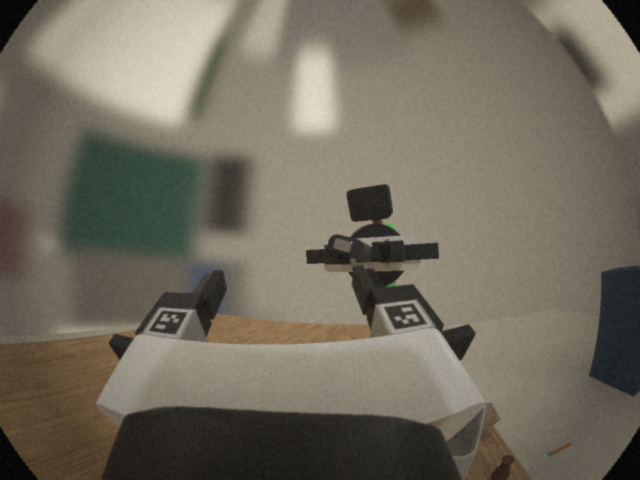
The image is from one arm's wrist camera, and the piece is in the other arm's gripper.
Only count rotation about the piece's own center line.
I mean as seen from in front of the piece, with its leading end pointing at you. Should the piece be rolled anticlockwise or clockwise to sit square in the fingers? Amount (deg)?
17° anticlockwise
